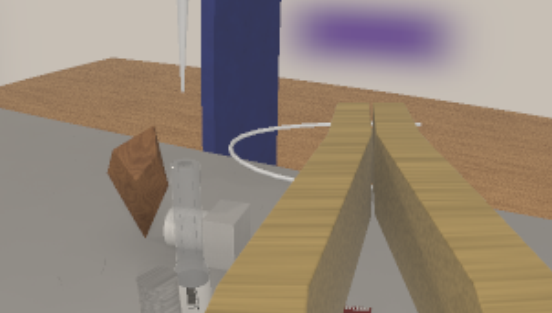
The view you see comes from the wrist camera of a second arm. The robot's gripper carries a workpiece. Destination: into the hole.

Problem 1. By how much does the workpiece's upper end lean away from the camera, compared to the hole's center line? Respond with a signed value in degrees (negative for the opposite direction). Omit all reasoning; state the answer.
0

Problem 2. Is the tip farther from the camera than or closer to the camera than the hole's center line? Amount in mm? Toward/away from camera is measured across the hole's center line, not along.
Can't tell exactly from this view: somewhere between 6 mm closer and 5 mm farther. I'd look again from closer, or from another side.

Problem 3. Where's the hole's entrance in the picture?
(184, 163)

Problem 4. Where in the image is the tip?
(182, 91)

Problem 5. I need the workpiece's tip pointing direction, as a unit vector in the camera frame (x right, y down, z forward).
[-0.06, 0.94, 0.33]

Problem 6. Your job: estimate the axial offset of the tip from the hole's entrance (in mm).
33

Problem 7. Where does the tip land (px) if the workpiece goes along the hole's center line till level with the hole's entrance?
(185, 163)

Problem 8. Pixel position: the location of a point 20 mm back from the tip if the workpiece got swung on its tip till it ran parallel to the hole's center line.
(182, 46)
